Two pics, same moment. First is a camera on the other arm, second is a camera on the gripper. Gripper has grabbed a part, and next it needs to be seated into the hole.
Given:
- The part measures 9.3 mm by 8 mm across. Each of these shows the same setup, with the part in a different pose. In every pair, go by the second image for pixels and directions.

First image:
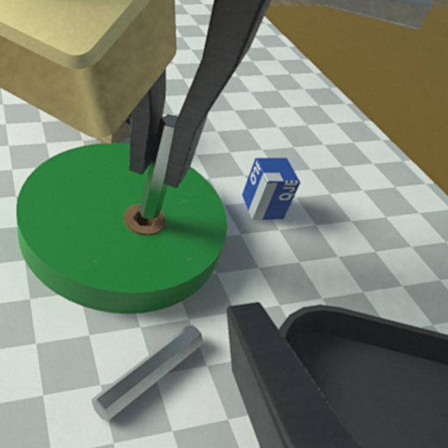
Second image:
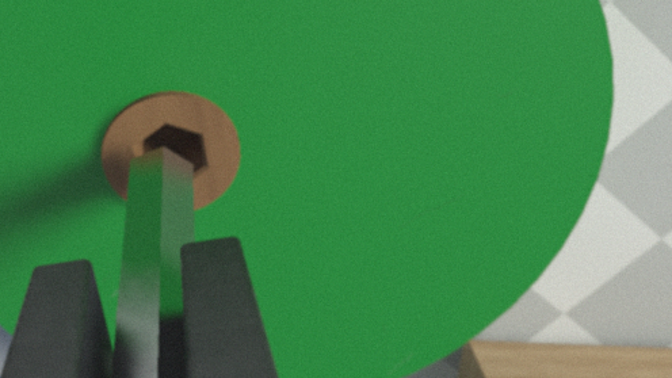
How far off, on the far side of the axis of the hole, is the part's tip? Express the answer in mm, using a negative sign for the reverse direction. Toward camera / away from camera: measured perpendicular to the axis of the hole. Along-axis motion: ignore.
0.0
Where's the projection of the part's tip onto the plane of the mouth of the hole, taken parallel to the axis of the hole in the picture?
[159, 157]

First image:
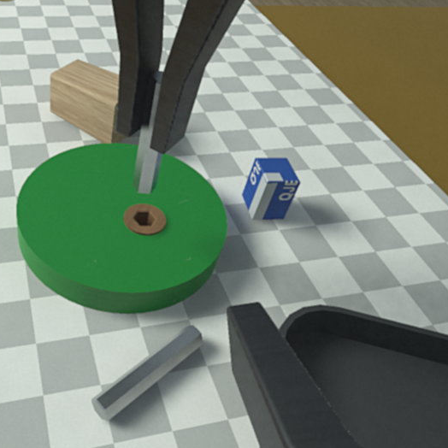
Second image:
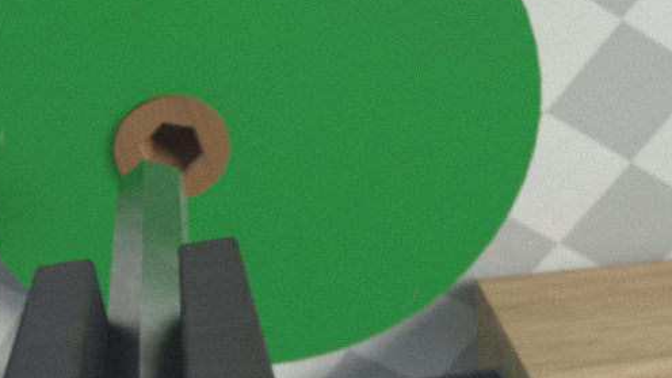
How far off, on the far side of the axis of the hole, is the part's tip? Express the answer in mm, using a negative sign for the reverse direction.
-8.7
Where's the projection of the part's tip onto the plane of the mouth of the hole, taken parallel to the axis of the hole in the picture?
[152, 101]

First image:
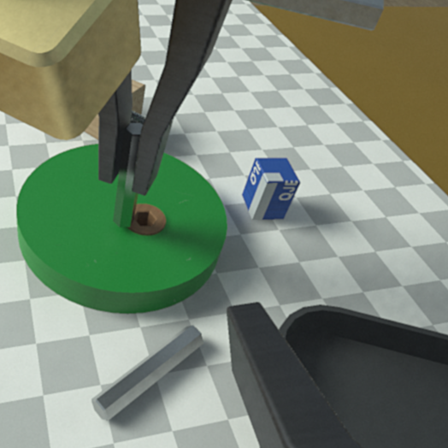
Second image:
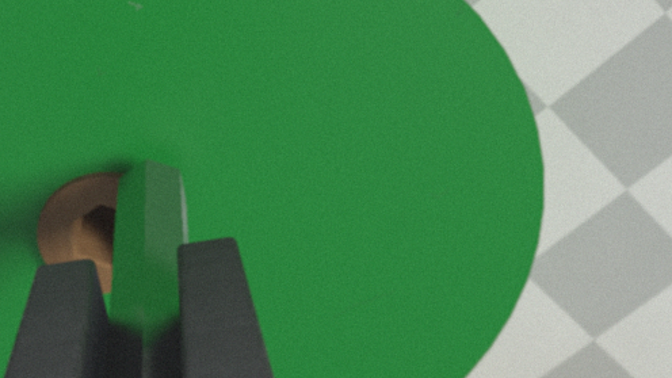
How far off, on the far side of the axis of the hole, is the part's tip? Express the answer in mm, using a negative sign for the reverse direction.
-8.7
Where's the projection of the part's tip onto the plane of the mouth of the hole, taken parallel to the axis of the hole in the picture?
[152, 182]

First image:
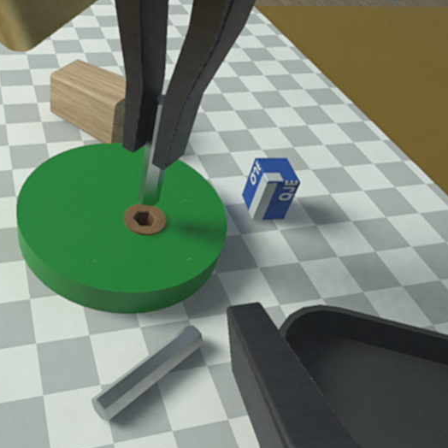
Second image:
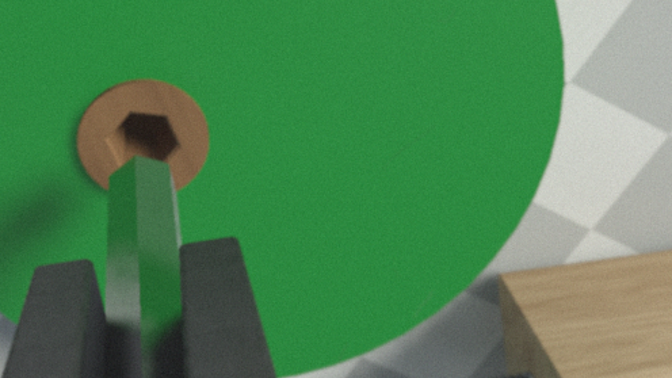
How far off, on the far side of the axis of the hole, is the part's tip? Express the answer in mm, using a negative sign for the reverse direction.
0.0
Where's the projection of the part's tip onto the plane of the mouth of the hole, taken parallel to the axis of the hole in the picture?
[143, 142]
